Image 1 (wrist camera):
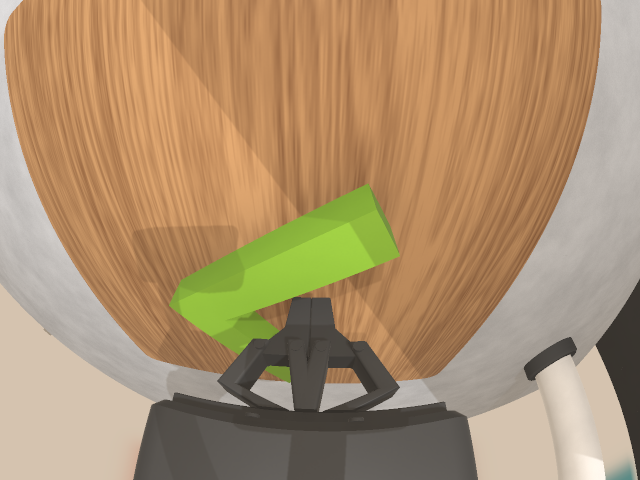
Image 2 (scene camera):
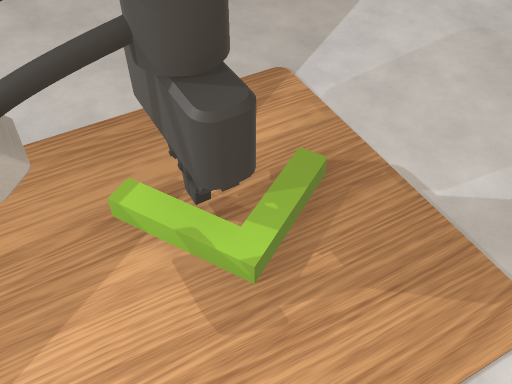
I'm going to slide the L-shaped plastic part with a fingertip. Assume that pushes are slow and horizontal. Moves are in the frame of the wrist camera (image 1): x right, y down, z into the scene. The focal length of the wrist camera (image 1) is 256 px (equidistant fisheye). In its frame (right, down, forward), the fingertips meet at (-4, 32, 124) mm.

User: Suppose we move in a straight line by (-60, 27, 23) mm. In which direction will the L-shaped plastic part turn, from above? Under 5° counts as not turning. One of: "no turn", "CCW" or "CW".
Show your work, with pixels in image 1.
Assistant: The push goes from (311, 305) to (219, 332).
In image 1, it goes mostly left.
The center of mass is at (263, 312). Projected to the push's height, it's at (262, 317).
The push's line passes through the center of mass.
Pushing left, through the center of mass, slides it with almost no turn.
Answer: no turn

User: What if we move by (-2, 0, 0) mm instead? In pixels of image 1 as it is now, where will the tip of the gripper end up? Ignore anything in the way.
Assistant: (307, 305)
